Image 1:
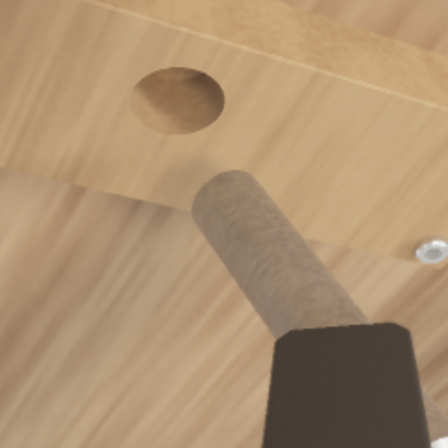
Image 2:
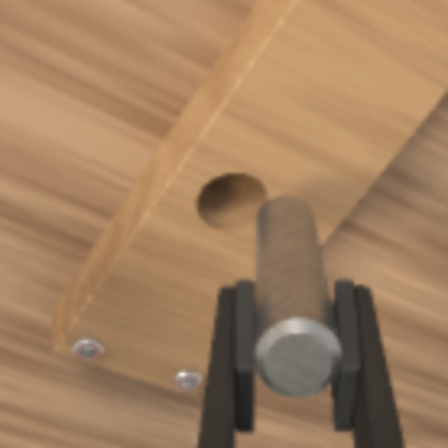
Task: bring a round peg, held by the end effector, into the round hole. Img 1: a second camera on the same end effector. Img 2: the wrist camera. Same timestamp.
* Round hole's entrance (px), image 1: [177, 102]
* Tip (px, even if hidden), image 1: [222, 197]
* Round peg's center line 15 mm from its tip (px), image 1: [270, 260]
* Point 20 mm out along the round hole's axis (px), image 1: [182, 212]
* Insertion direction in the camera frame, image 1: [-0.11, -0.74, 0.66]
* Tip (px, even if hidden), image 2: [285, 222]
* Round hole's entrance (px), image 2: [232, 202]
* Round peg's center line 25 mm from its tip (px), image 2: [290, 274]
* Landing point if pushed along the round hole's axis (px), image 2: [272, 178]
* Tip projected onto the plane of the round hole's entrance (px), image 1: [218, 133]
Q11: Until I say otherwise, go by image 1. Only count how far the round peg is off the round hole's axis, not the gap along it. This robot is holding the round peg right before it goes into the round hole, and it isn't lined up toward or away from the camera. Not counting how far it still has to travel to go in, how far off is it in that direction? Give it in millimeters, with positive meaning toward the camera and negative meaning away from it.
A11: -6.7 mm
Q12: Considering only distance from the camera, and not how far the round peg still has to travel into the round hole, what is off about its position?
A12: It is too far from the camera
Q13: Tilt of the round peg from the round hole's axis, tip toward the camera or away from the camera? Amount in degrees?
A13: 12° away
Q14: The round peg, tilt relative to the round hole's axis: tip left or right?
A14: Left
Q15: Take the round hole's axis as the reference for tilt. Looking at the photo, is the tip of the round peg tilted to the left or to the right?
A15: To the left.
